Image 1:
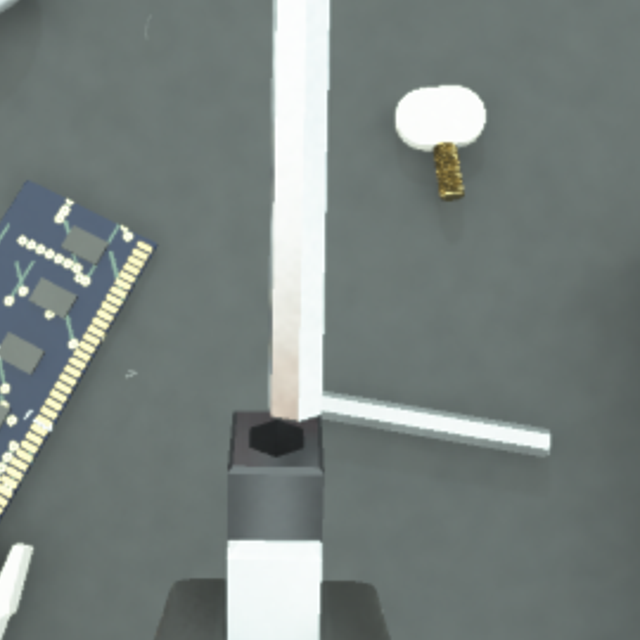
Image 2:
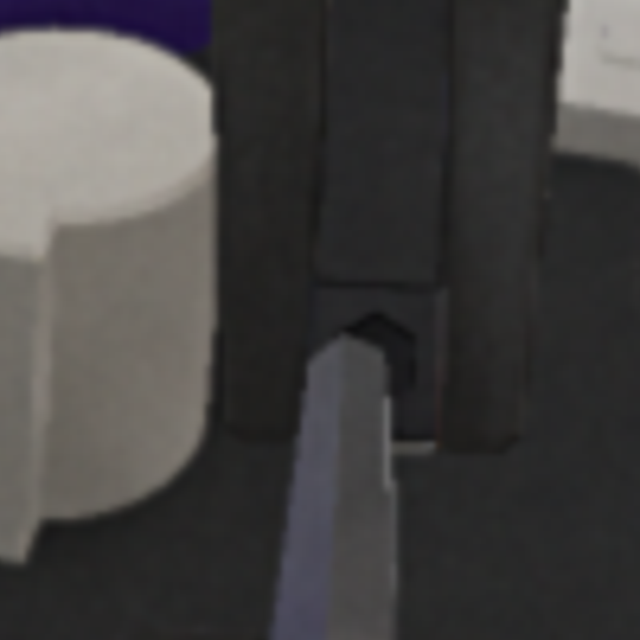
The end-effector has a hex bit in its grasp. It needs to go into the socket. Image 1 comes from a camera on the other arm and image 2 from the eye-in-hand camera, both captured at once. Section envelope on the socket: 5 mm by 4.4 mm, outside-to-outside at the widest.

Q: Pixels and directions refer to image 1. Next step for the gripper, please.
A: Swing the hex bit's rear end 12° toward the camera, pivoting on its leading end. Twist it 8° clockwise, as seen from its rear end. Move the hex bit 1 mm left and 1 mm toward the camera. Then guide it straight in.
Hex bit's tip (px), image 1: (294, 412)
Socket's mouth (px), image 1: (276, 437)
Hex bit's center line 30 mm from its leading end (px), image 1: (300, 33)
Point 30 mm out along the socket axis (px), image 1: (283, 68)
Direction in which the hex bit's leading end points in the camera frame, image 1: [-0.01, 0.99, 0.10]
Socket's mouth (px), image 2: (375, 360)
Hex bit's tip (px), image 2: (349, 378)
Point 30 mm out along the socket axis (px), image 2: (381, 323)
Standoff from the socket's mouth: 2 mm
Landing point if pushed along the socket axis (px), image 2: (349, 379)
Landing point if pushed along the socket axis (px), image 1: (293, 430)
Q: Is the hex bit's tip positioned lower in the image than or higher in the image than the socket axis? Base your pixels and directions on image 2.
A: Lower
